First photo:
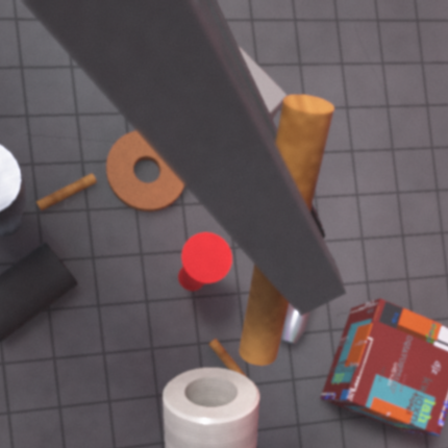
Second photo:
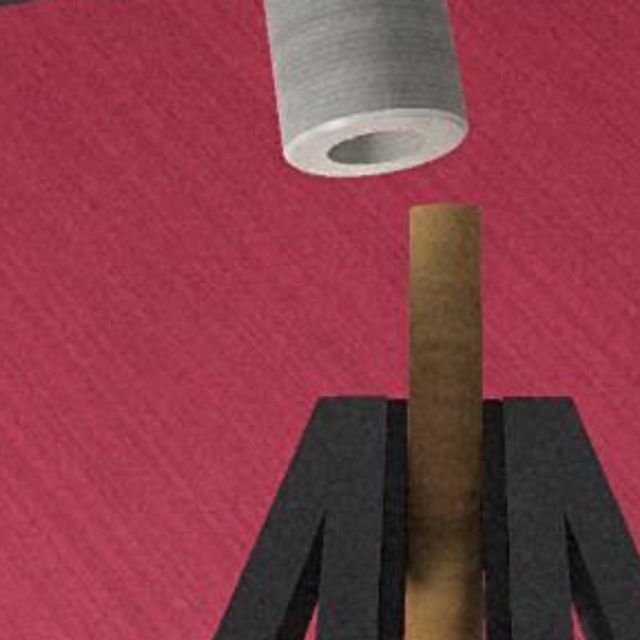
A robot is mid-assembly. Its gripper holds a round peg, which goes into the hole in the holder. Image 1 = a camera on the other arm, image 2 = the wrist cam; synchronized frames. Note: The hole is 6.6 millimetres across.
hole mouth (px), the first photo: [211, 391]
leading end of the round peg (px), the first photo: [258, 352]
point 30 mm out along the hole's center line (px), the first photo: [212, 138]
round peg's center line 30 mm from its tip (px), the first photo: [306, 112]
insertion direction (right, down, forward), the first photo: [-0.02, 0.84, 0.54]
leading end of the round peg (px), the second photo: [445, 209]
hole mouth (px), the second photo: [377, 148]
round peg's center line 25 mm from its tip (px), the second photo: [444, 600]
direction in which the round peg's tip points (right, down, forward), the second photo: [0.00, -0.97, 0.24]
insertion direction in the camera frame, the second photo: [-0.16, -0.93, 0.33]
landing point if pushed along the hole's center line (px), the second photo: [438, 166]
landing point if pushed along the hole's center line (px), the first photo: [256, 373]
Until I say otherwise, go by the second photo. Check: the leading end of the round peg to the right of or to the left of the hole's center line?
right
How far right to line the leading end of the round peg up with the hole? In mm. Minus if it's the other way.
-3.8
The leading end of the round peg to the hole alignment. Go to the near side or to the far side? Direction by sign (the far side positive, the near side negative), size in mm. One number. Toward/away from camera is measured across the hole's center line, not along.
-6.2
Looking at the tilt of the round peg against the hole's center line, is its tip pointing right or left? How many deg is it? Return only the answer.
right, 9°
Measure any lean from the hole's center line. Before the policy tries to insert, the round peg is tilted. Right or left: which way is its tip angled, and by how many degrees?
Right, 9 degrees
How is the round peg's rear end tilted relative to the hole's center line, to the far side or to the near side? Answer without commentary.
far side
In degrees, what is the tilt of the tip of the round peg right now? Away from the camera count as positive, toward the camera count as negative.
-5°
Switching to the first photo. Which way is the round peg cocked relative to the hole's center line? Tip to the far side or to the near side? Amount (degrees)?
far side, 9°
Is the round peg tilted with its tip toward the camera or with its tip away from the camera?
It's tilted 9° with its tip away from the camera.
